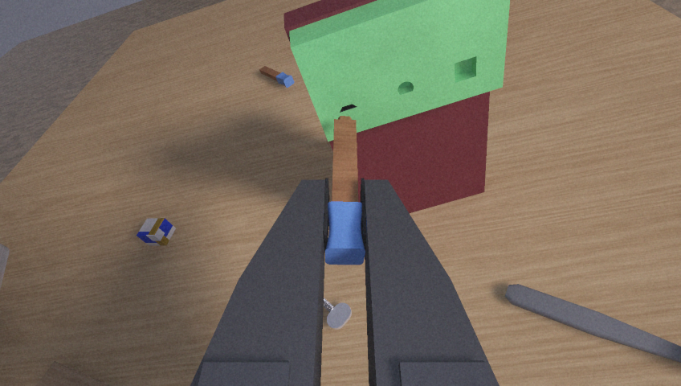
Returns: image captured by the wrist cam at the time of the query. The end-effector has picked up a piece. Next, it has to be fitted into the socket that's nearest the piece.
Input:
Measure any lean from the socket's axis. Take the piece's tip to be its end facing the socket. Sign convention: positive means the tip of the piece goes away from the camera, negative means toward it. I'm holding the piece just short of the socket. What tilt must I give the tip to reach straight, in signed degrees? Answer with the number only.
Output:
3.3
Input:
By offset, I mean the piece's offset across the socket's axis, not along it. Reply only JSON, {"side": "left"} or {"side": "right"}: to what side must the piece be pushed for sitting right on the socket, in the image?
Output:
{"side": "right"}
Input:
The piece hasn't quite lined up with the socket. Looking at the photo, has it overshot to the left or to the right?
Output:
It has overshot to the left.
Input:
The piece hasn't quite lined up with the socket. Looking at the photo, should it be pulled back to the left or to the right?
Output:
It should be pulled back to the right.
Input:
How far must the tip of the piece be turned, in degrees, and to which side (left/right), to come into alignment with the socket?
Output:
8.9 degrees, left
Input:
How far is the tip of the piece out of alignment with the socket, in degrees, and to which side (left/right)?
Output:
8.9 degrees, right
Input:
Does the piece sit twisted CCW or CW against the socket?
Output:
It sits twisted 17.3° CW.
